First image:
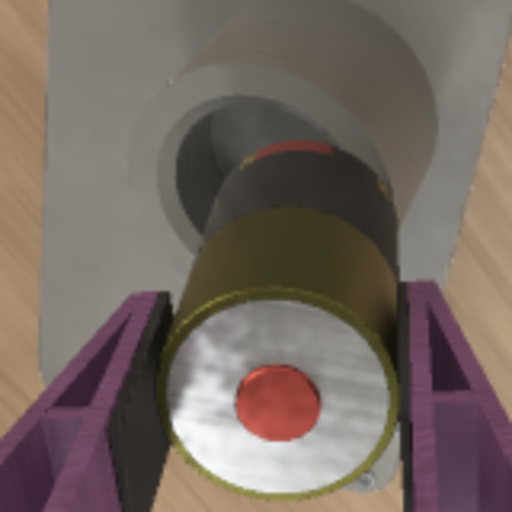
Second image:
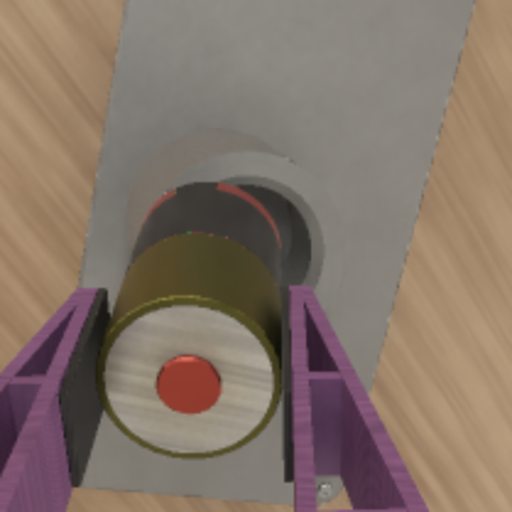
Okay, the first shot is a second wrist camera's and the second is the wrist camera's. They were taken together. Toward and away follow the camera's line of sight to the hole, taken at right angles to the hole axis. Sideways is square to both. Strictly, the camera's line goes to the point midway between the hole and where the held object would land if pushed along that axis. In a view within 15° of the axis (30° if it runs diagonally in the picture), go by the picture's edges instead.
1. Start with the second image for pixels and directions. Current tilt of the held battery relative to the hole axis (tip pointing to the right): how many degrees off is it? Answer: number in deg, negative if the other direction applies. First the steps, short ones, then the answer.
Tip at (210, 249)
50 mm back along its center line: (189, 382)
If it were straight, that would be at (273, 339)
The difference has a component of 84.2 px to the left
At about 7.12 px/mm, that's 84.2 / 7.12 = 11.8 mm
Its rear end leans asin(11.8 / 50) = 14° that way, so its tip points to the right
So: 14
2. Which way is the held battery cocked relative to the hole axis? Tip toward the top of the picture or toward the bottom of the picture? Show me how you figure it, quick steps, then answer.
Tip at (210, 249)
50 mm back along its center line: (189, 382)
If it were straight, that would be at (273, 339)
The difference has a component of 38.5 px toward the bottom of the picture
At about 6.73 px/mm, that's 38.5 / 6.73 = 5.7 mm
Its rear end leans asin(5.7 / 50) = 7° that way, so its tip points toward the top of the picture
So: up
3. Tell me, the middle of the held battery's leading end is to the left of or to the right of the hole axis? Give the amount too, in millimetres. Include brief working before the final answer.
Tip at (210, 249), hole at (247, 256)
Gap along the axis ≈ 3.3 mm
Pushed straight in, it lands at (206, 245)
Its miss has a component of 39.5 px to the left
Scale that way ≈ 5.26 px/mm
Offset = 39.5 / 5.26 = 7.5 mm
So: 7.5 mm left
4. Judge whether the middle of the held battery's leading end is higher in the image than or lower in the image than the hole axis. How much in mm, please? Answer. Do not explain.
2.8 mm higher
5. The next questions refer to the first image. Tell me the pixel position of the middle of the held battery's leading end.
(305, 230)
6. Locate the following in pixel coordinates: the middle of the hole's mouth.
(259, 197)
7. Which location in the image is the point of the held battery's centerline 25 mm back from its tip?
(294, 303)
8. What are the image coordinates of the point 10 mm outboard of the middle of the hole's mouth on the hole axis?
(236, 230)
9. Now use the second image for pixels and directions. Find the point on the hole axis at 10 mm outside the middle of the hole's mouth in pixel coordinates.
(258, 271)
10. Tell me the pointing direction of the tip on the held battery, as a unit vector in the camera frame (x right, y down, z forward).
[-0.06, -0.49, 0.87]
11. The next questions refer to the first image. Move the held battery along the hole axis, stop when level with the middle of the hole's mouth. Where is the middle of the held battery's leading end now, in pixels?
(312, 219)
